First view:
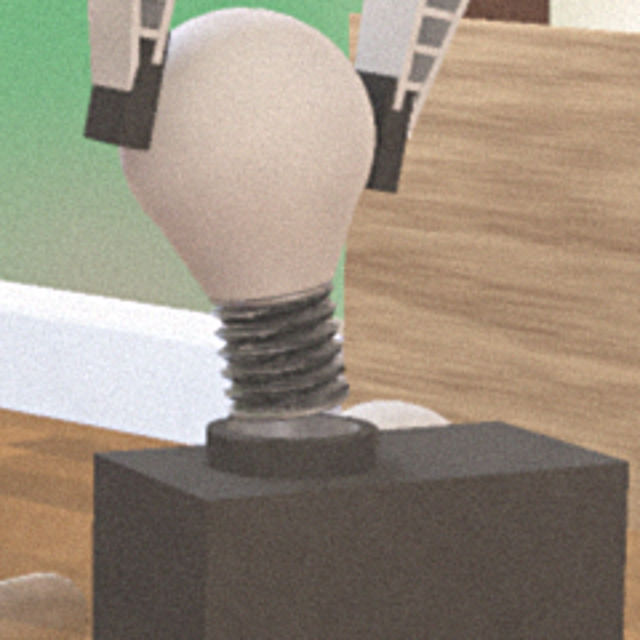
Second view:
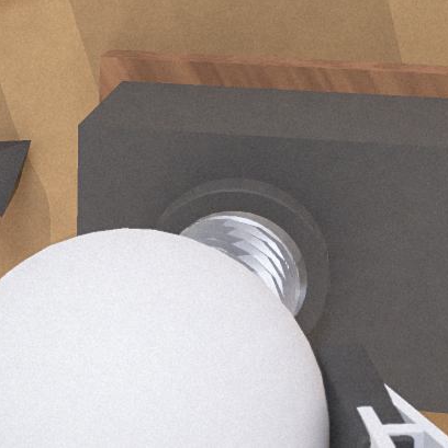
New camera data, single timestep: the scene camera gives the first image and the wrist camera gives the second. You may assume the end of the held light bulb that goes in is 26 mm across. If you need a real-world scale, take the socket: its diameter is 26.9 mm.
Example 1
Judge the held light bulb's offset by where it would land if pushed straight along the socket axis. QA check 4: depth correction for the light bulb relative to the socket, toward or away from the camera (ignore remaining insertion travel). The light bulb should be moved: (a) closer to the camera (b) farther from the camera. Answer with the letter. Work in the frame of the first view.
a

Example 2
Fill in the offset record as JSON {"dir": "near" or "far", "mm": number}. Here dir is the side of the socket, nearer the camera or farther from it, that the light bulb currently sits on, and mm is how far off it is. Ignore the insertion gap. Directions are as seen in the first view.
{"dir": "far", "mm": 1.3}

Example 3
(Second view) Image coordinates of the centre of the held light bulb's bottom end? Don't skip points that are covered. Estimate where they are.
(233, 278)

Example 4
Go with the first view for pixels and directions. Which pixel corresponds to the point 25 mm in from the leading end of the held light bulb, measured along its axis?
(270, 288)

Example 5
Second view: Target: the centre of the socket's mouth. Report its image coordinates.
(234, 279)

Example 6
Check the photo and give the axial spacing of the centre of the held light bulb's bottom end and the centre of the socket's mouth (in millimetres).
3.9

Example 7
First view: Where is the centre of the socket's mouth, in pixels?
(292, 426)

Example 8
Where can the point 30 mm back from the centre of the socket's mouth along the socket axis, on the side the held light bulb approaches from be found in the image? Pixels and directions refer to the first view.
(295, 281)

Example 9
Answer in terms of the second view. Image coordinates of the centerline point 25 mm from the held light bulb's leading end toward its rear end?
(196, 330)

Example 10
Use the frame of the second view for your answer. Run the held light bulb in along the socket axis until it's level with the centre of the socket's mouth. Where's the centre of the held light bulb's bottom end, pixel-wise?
(234, 271)

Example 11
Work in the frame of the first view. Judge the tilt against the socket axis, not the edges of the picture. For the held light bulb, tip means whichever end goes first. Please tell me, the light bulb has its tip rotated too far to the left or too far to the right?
Too far to the right.

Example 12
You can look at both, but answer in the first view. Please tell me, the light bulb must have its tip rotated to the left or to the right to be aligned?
To the left.

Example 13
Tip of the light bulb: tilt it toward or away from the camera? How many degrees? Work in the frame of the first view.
Toward, 4°

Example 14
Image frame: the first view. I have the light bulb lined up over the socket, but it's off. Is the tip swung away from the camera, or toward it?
Away from the camera.

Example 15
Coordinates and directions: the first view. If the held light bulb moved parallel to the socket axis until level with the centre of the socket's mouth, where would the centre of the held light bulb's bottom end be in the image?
(288, 425)

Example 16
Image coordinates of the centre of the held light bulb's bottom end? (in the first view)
(289, 406)

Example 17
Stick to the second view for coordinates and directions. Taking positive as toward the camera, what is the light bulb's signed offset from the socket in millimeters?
+1.5 mm

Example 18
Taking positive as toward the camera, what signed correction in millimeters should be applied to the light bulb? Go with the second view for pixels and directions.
-1.5 mm
